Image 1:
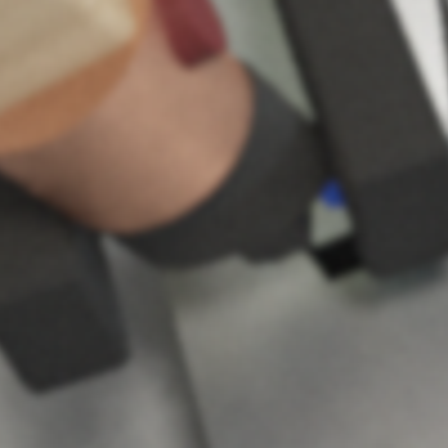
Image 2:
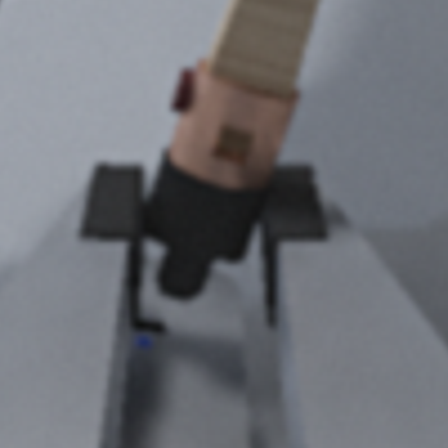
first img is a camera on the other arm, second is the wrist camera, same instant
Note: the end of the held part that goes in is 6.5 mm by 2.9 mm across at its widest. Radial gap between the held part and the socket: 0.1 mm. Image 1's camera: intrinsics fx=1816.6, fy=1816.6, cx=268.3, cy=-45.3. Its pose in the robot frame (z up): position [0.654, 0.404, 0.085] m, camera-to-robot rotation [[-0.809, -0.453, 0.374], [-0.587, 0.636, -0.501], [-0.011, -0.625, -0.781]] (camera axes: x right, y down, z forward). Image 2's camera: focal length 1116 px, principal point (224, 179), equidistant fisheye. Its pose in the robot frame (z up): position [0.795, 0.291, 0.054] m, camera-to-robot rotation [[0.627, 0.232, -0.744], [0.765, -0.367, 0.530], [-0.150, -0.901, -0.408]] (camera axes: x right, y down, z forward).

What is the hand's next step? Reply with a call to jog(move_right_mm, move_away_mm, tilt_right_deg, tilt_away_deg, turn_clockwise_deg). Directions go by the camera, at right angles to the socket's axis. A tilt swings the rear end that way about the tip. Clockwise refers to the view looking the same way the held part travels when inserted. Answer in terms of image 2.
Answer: jog(-3.1, -0.5, -9, -1, 0)
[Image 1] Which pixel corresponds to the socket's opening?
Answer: (355, 250)
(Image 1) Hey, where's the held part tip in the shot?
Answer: (293, 244)
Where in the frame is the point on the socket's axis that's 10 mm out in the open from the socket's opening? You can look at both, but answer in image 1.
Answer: (312, 185)
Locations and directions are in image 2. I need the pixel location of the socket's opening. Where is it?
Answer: (145, 325)
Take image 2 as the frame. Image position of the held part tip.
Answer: (173, 296)
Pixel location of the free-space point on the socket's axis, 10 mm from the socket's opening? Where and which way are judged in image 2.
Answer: (155, 258)
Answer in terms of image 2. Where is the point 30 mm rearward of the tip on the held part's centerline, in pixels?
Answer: (246, 84)
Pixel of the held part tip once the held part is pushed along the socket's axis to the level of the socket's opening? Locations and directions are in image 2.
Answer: (169, 327)
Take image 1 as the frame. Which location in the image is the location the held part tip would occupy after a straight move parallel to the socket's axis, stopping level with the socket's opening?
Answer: (313, 272)
